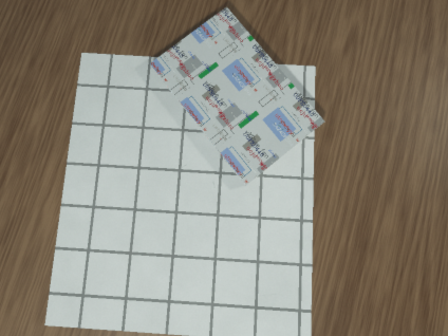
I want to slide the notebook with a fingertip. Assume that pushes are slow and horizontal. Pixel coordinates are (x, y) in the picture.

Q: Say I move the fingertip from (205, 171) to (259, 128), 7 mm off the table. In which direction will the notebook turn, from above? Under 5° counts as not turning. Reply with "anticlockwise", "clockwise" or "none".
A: anticlockwise
